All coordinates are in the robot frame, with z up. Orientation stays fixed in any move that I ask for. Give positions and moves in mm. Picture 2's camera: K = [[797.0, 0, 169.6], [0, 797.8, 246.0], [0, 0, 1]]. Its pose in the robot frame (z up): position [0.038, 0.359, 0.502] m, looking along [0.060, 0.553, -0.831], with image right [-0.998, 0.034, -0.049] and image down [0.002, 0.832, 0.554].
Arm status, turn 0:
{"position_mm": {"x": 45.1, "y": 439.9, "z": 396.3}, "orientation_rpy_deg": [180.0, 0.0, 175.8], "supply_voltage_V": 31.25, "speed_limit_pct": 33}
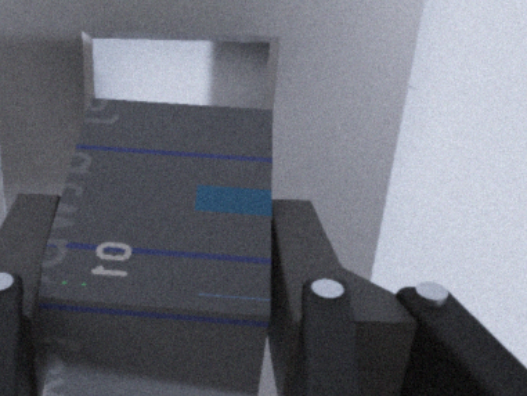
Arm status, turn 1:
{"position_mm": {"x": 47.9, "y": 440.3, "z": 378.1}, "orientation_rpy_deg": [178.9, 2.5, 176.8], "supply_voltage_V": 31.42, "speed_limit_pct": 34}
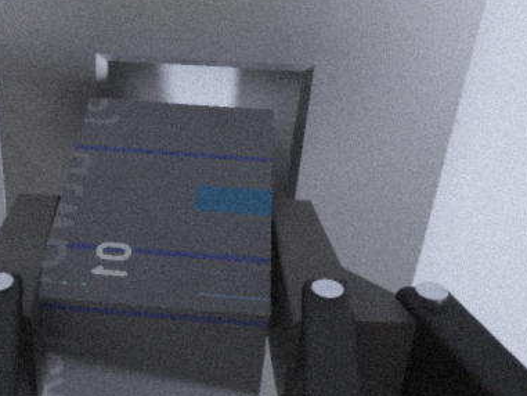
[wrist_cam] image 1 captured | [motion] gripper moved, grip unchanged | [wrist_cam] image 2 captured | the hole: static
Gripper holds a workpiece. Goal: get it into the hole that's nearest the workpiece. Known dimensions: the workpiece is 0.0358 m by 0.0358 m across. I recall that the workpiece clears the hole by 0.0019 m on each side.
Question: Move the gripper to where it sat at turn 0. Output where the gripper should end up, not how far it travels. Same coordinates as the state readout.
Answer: {"x": 45.1, "y": 439.9, "z": 396.3}

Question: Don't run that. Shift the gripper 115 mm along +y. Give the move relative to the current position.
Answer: {"x": 0.0, "y": 115.0, "z": 0.0}
